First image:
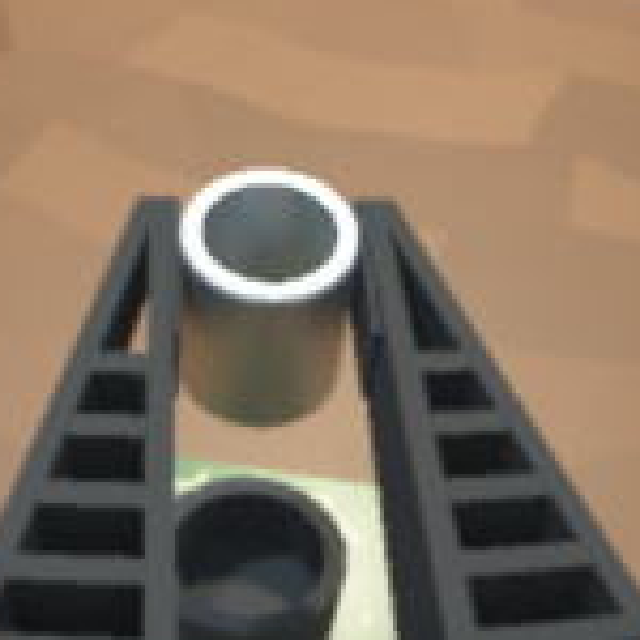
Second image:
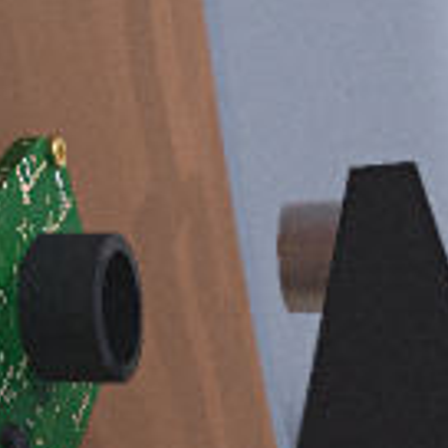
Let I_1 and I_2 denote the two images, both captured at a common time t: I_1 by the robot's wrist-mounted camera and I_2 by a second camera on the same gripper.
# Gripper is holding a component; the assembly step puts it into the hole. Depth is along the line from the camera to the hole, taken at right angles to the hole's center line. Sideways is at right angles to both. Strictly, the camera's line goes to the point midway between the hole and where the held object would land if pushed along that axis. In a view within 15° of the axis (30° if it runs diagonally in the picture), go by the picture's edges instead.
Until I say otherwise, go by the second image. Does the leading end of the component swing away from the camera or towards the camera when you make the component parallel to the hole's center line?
towards

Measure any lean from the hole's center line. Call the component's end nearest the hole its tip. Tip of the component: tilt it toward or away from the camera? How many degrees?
Toward, 3°

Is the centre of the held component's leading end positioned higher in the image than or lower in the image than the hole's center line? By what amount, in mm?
8.4 mm higher

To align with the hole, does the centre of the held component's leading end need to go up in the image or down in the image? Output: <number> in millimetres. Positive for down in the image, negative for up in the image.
8.4

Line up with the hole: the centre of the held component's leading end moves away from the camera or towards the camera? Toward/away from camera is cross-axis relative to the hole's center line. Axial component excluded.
towards
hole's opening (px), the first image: [248, 552]
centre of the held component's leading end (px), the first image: [258, 362]
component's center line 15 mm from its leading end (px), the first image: [264, 291]
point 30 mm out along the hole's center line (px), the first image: [264, 429]
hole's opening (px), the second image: [122, 308]
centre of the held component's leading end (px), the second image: [288, 257]
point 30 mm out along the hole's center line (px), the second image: [286, 303]
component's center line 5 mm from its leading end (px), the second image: [315, 256]
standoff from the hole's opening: 30.1 mm
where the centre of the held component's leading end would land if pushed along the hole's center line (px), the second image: [132, 263]
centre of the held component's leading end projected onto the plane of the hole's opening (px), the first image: [243, 489]
